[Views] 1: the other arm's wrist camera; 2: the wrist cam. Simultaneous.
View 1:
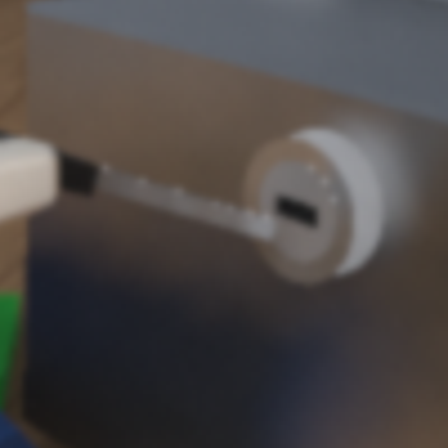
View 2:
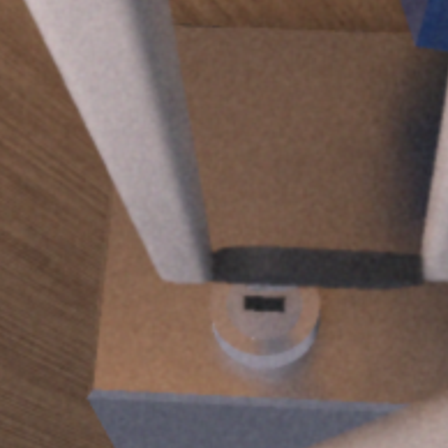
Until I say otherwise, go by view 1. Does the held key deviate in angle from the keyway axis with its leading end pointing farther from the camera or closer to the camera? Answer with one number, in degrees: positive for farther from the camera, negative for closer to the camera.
-1
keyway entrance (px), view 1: (297,211)
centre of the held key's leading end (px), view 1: (269,229)
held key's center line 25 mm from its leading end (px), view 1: (99,178)
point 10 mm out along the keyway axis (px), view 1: (242,229)
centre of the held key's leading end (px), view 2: (259,283)
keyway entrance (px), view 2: (264,304)
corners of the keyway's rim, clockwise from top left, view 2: (244,295), (285,297), (284,312), (243,310)
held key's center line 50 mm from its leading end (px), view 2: (326,265)
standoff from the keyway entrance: 5.7 mm
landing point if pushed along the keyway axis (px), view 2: (261,299)
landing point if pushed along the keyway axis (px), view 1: (300,219)

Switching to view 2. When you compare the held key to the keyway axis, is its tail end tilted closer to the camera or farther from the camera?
closer

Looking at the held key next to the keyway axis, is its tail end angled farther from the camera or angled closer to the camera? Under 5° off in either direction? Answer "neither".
closer
